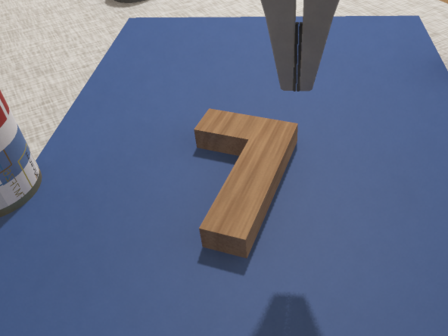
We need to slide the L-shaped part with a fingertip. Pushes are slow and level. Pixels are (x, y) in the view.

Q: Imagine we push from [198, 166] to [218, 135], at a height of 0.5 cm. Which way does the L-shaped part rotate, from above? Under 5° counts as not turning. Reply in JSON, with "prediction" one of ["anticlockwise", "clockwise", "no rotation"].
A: {"prediction": "clockwise"}
